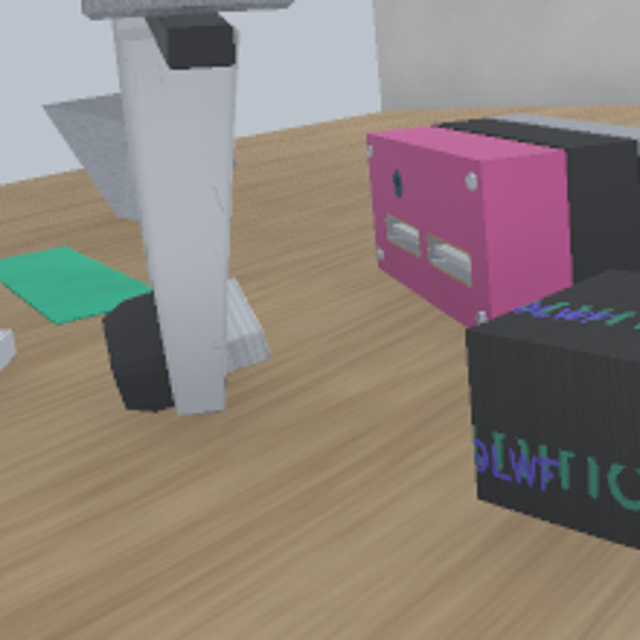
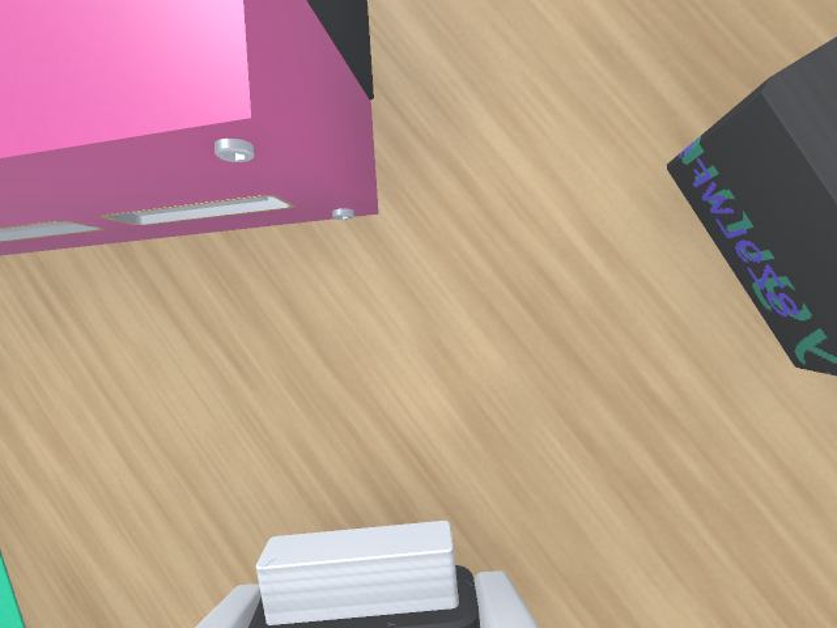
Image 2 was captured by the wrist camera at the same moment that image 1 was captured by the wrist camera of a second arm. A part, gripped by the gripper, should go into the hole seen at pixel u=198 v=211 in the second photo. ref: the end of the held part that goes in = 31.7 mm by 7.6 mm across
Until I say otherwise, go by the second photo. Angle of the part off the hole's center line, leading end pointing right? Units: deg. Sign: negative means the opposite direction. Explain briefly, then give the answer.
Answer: Leading end at [356, 542]
10 mm back along its center line: [364, 595]
If it were straight, that would be at [360, 602]
The difference has a component of 5.3 px right
At about 6.11 px/mm, that's 5.3 / 6.11 = 0.9 mm
Its tail end leans asin(0.9 / 10) = 5° that way, so its leading end points left
Final answer: -5
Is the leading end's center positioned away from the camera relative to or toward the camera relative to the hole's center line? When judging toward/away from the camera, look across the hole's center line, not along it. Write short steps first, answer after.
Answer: The second photo: leading end at [356, 542], hole at [198, 211]
The first photo: leading end at [251, 315], hole at [448, 258]
Let g be the gap along the axis, d the offset away from the second photo's camera, and s the offset to the right in the second photo
s ≈ 21.8 mm
In the second photo it looks 52.6 mm out along the axis: 0.97 g + 0.23 d - 0.03 s = 52.6
In the first photo it looks 5.8 mm across the axis (down is positive): 0.73 d + 0.68 s = 5.8
Solving: g = 57.8 mm, d = -12.4 mm
Final answer: Toward
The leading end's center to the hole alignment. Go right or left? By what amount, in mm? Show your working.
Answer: Leading end at [356, 542], hole at [198, 211]
Gap along the axis ≈ 57.5 mm
Pushed straight in, it lands at [333, 194]
Its miss has a component of 135.7 px right
Scale that way ≈ 6.22 px/mm
Offset = 135.7 / 6.22 = 21.8 mm
Final answer: Left, 21.8 mm
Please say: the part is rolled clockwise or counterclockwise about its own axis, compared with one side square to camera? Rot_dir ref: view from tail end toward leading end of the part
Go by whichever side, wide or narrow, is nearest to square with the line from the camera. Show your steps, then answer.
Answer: Across its leading end, its midline runs from [261, 551] to [451, 533]
Square to the camera, that would run from [256, 567] to [448, 520]
So it's rolled about 13° counterclockwise
Final answer: Counterclockwise
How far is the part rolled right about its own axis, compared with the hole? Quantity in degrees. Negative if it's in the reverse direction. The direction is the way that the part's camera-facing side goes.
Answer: 10
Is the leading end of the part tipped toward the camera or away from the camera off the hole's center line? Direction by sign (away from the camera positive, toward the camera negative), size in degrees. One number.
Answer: -9
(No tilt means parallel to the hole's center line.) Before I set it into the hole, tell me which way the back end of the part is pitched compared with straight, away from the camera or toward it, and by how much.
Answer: Away from the camera by 9°
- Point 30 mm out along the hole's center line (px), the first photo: [340, 276]
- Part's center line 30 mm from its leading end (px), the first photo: [127, 357]
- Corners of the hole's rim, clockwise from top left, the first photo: [427, 235], [469, 255], [471, 285], [429, 261]
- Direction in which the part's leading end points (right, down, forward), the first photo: [0.91, -0.30, 0.29]
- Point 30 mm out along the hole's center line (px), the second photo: [210, 381]
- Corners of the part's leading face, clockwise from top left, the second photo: [269, 535], [450, 519], [453, 550], [253, 568]
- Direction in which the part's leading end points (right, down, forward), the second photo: [-0.10, -0.98, -0.17]
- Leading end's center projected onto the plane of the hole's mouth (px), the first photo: [484, 277]
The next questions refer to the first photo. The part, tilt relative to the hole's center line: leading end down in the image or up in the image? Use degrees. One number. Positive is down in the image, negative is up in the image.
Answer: -10
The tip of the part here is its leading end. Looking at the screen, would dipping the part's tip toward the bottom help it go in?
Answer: Yes
